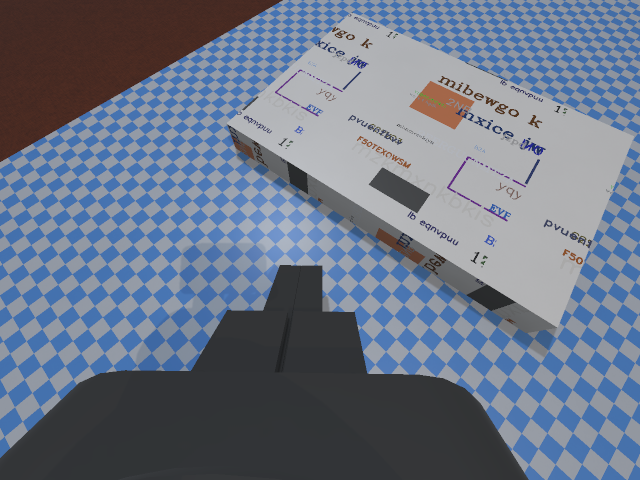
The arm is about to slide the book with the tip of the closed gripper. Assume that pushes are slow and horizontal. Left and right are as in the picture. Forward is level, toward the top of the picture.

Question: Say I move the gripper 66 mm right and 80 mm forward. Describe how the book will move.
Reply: It slides along with almost no turn.
